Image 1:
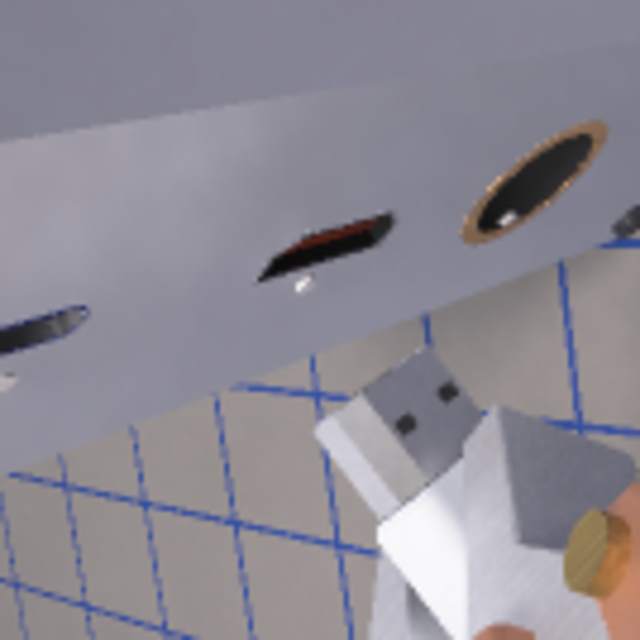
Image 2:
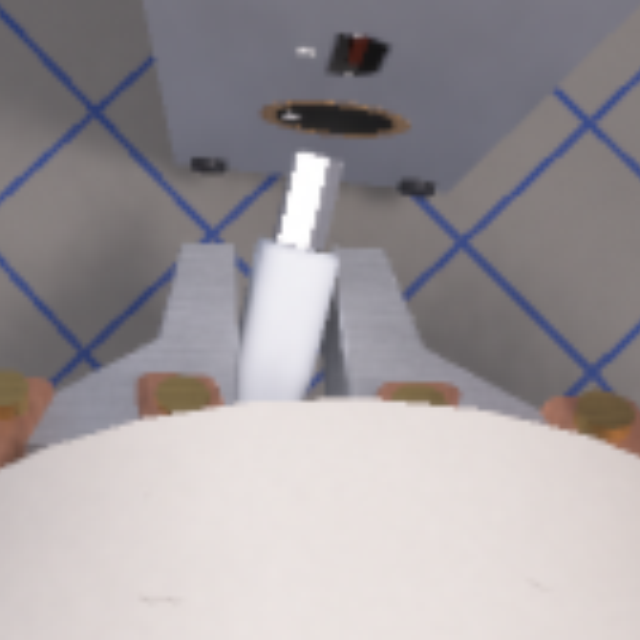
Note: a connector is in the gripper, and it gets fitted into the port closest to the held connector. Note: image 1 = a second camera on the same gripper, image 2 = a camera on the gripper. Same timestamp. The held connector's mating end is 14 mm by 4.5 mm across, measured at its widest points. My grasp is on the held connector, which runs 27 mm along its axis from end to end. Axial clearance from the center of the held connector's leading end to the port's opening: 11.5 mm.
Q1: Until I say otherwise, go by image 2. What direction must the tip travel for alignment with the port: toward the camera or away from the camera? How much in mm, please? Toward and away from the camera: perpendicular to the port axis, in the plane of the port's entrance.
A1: away, 2 mm

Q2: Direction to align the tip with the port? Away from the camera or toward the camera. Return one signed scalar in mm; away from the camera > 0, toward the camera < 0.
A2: +2

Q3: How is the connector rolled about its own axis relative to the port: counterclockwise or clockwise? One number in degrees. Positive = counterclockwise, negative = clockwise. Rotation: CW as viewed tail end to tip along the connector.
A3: -2

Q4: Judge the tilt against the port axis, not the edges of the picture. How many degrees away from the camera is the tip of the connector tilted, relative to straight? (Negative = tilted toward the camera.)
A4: -8°

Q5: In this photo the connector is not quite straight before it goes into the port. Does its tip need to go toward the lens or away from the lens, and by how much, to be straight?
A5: Away from the lens, 8°

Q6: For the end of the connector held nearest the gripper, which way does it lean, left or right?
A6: left

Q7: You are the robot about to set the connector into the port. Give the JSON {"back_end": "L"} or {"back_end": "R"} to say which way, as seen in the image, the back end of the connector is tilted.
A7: {"back_end": "L"}

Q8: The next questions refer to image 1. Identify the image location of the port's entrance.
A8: (334, 243)

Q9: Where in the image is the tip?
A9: (378, 379)

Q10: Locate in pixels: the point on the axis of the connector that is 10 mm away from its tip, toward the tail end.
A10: (455, 478)

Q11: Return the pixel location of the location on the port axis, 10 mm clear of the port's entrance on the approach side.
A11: (403, 336)

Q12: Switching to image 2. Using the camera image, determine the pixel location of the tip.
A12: (317, 158)

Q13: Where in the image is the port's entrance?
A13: (357, 56)

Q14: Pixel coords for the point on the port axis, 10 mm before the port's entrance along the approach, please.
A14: (348, 151)

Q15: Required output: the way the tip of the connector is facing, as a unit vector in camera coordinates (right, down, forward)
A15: [0.22, -0.98, -0.03]

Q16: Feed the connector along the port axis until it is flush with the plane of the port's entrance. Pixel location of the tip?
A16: (328, 48)

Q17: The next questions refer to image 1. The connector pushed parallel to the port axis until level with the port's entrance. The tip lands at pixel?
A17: (300, 271)
